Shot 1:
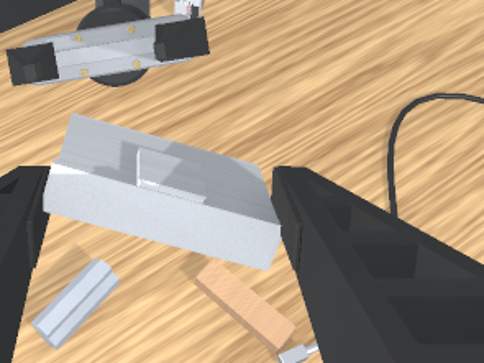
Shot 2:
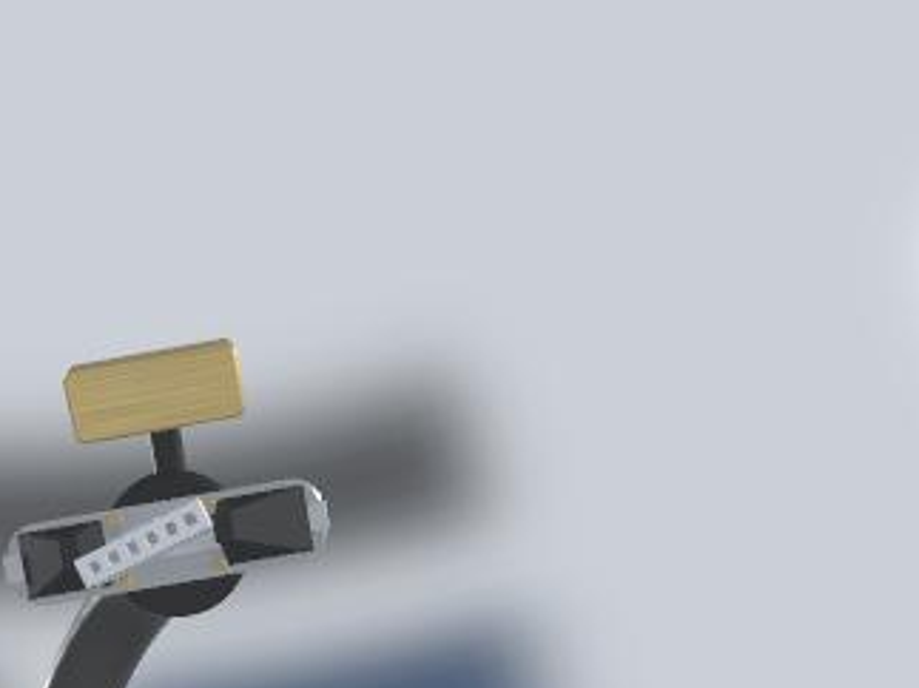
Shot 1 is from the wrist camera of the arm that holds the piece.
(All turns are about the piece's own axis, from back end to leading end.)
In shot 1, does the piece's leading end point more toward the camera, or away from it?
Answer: away
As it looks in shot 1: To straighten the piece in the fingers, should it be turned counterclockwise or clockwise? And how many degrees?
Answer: counterclockwise, 16.7°
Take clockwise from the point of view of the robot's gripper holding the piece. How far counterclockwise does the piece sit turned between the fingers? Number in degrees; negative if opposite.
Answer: -16.7
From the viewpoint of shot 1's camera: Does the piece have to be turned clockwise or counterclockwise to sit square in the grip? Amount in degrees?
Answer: counterclockwise, 16.7°
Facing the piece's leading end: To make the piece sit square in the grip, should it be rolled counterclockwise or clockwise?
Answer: clockwise
